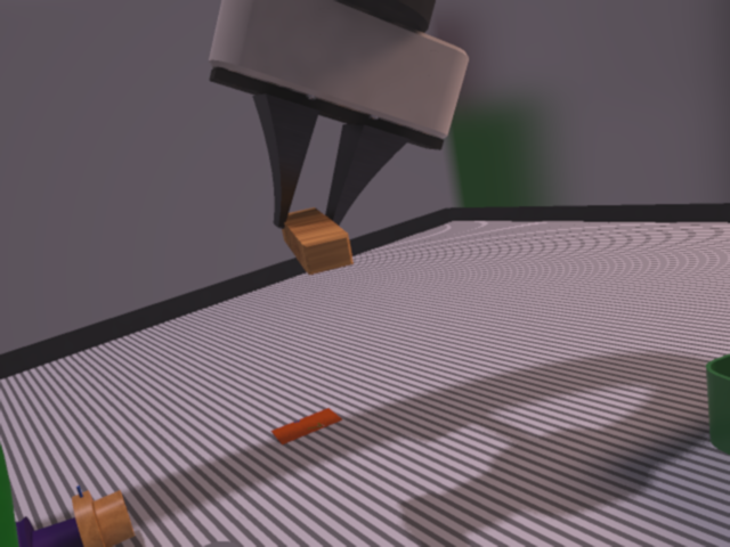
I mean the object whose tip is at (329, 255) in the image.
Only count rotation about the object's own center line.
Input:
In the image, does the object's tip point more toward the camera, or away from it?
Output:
Toward
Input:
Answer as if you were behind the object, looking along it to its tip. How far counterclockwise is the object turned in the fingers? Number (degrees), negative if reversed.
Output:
-27
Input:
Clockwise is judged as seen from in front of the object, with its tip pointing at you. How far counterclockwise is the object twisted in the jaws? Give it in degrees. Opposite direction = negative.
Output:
27
